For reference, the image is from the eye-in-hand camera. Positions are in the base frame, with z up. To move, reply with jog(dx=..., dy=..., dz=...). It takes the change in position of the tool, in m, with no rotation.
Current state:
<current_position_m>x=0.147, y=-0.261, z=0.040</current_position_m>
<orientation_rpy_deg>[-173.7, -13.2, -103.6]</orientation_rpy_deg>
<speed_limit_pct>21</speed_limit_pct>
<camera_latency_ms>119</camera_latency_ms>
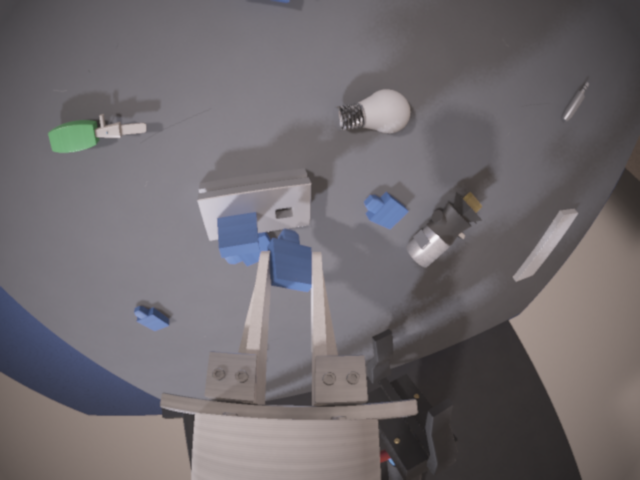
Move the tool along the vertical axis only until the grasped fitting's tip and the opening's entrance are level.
jog(dx=0.000, dy=0.000, dz=-0.011)
